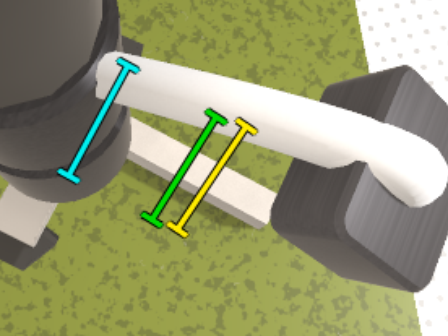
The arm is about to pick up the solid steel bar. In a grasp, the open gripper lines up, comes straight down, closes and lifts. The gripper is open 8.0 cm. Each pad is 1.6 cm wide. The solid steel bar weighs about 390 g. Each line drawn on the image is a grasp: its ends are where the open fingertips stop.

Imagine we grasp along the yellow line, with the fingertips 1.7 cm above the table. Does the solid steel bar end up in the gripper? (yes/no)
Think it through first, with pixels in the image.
Open fingertips: (177, 229) and (246, 126)
Way in: clear.
The fingers overlap it by 0.3 cm from their tips.
Width at the pads: 2.0 cm
Once gripped, the pads press on it head-on.
Weight: about 390 g
Center of mass: (183, 167), 1.9 cm horizontally from the middle of where it's gripped
The pads can hold that.
Answer: yes
